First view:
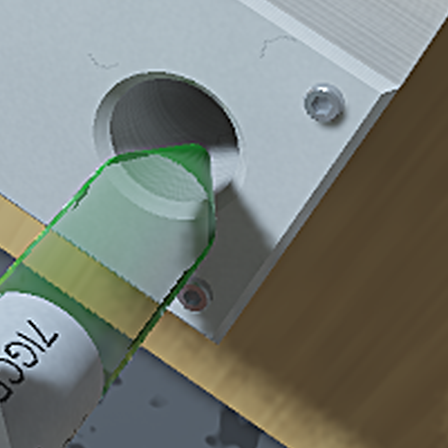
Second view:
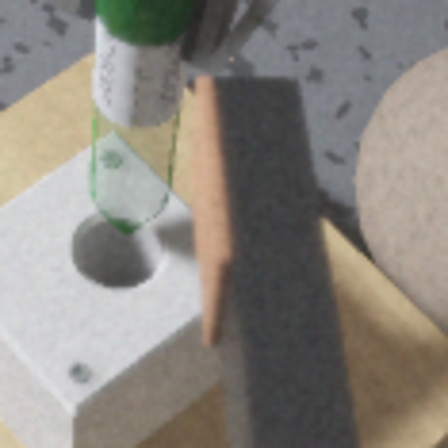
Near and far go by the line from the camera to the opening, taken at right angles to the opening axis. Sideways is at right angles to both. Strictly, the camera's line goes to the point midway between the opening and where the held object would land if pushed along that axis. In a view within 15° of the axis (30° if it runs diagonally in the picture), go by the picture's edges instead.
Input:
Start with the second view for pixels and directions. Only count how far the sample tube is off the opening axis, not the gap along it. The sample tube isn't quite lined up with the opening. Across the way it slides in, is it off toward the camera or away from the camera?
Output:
away
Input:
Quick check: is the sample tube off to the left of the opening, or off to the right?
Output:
It's off to the right.
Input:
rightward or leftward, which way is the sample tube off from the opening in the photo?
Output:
rightward
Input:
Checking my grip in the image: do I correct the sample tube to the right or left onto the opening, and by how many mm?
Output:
Left, 0.9 mm
